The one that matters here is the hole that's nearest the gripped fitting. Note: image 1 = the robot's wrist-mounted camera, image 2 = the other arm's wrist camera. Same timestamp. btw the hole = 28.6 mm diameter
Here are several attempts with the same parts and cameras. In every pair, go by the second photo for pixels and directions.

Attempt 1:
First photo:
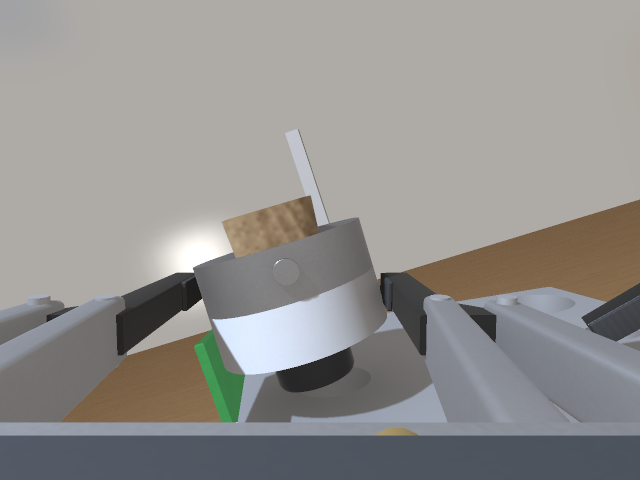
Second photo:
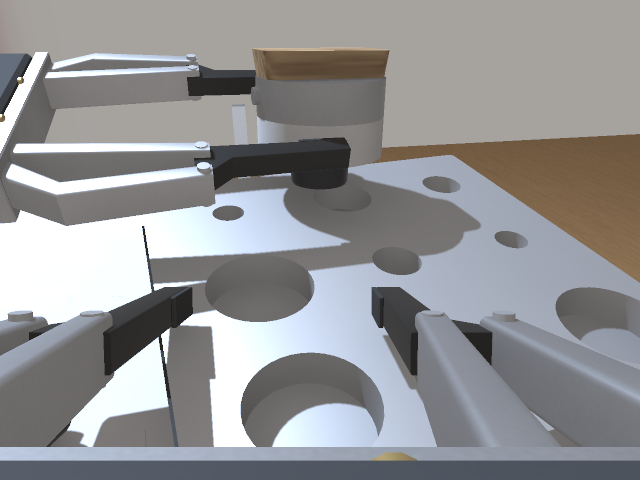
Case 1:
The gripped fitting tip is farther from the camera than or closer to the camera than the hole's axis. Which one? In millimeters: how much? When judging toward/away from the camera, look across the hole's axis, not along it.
1.2 mm farther
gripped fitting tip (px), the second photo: (319, 181)
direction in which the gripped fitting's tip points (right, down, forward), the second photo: [-0.01, 0.91, 0.42]

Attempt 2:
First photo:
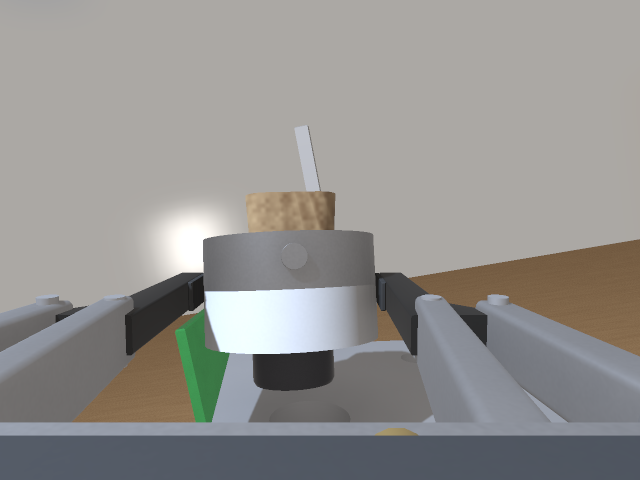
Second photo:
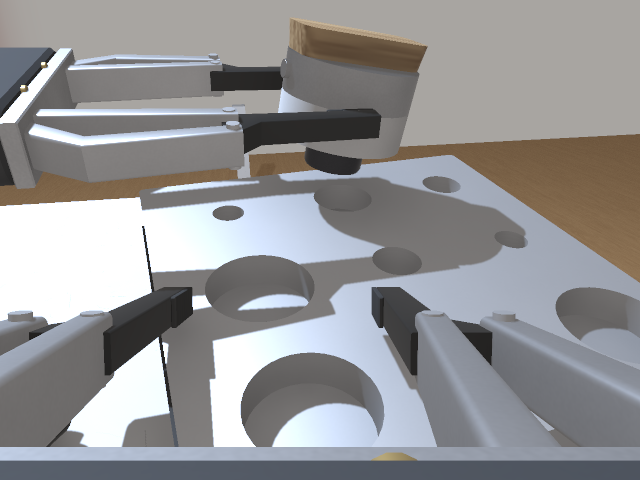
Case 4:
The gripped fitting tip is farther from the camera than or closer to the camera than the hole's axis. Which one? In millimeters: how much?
3.3 mm farther
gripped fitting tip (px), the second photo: (331, 164)
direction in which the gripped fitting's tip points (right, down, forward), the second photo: [-0.19, 0.86, 0.48]
